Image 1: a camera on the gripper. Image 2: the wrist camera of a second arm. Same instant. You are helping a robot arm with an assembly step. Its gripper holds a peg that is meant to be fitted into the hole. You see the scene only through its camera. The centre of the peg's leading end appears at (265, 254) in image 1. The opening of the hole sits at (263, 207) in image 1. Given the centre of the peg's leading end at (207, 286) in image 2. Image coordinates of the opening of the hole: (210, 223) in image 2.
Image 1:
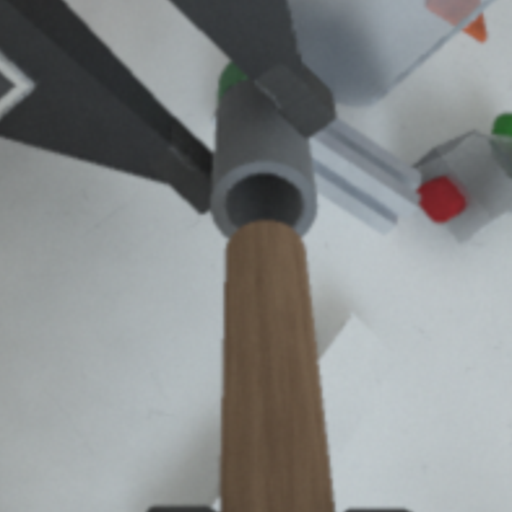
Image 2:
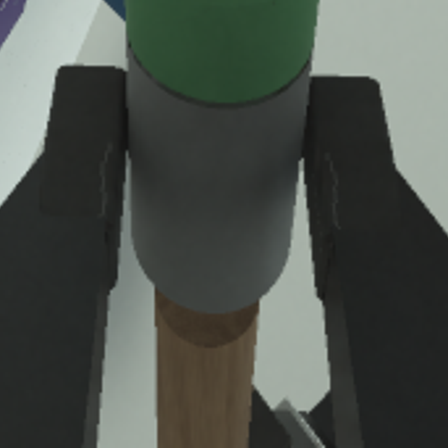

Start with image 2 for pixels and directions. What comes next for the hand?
It's lined up and straight, so push it straight in.
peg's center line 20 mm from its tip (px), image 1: (269, 343)
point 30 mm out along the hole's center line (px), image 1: (268, 327)
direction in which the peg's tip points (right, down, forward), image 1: [0.03, -0.45, 0.89]
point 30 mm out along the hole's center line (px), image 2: (204, 360)
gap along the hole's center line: 13.0 mm
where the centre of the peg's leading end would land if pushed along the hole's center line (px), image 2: (210, 222)
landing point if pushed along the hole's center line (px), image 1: (263, 207)
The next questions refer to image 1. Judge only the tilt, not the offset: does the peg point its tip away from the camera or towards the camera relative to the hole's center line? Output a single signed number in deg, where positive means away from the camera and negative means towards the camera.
0
